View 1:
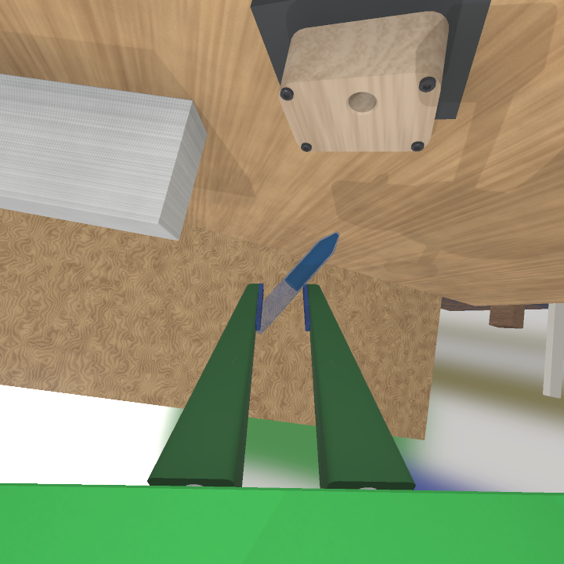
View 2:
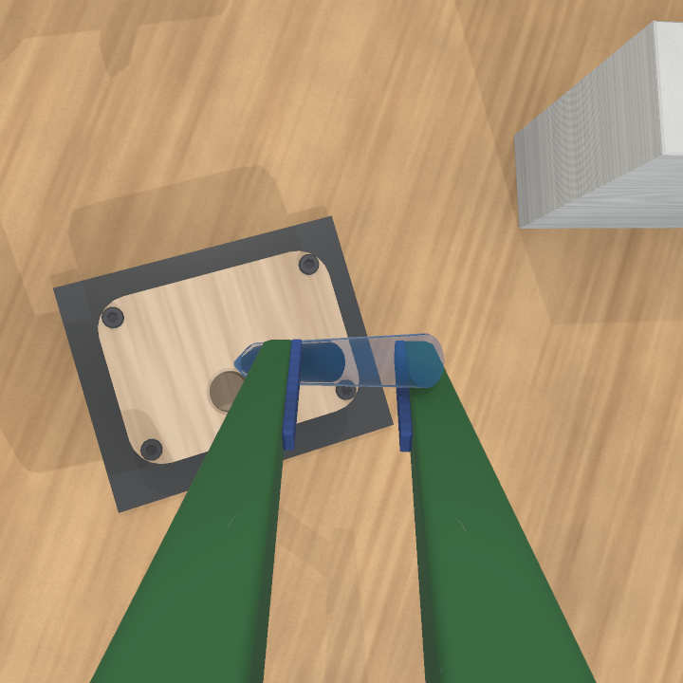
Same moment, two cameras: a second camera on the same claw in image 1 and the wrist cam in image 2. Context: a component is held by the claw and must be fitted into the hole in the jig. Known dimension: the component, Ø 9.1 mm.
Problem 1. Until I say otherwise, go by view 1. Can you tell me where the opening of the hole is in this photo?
(361, 104)
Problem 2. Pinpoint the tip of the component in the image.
(338, 233)
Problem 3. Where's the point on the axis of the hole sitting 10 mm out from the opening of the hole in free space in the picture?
(358, 123)
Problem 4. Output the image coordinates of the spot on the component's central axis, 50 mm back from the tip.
(264, 315)
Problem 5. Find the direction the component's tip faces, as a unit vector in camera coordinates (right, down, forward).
[0.67, -0.73, 0.13]
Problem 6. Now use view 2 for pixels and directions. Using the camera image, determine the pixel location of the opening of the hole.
(230, 391)
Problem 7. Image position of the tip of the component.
(238, 363)
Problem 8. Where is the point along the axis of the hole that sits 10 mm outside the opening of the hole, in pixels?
(231, 391)
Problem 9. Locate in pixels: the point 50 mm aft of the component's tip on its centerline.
(395, 361)
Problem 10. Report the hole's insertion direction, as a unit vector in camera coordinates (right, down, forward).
[-0.18, 0.06, 0.98]
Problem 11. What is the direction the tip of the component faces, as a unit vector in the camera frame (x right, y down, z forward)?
[-0.65, 0.03, 0.76]
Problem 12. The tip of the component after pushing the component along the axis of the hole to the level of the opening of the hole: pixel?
(229, 370)
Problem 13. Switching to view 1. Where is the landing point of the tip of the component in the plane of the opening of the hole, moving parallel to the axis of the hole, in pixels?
(359, 113)
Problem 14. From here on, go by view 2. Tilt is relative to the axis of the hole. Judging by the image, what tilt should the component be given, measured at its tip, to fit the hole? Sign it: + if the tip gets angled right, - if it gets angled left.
30°
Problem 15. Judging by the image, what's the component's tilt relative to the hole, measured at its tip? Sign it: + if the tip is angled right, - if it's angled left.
-30°
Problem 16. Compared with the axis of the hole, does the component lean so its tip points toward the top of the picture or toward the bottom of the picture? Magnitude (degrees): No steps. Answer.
Up, 1°
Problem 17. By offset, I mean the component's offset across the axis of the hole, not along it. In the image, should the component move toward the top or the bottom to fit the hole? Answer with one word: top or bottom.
bottom
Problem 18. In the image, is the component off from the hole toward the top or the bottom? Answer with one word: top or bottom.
top
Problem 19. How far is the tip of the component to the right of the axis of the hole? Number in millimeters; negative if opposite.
0
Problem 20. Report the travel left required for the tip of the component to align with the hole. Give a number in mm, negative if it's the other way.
0
